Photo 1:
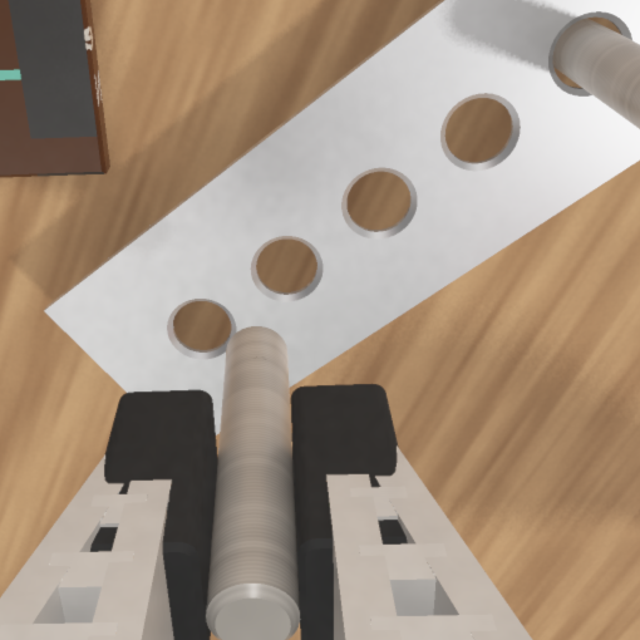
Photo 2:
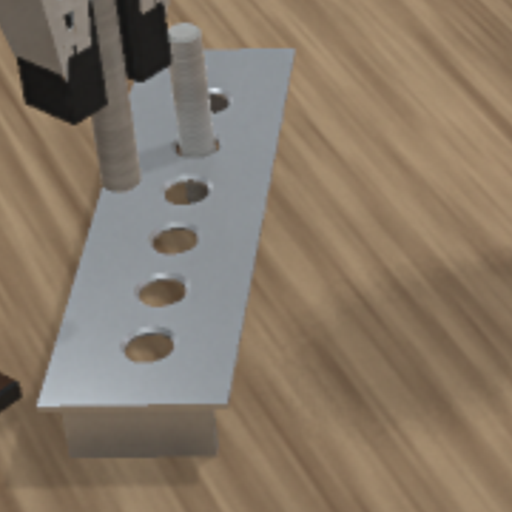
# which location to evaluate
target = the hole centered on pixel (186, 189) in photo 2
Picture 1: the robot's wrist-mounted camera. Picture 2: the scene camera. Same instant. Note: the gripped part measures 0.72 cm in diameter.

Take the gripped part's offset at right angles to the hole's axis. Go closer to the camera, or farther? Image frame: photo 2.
Farther.
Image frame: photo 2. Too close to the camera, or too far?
Too close.
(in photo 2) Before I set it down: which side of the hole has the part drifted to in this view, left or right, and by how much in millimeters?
Left, 12 millimeters
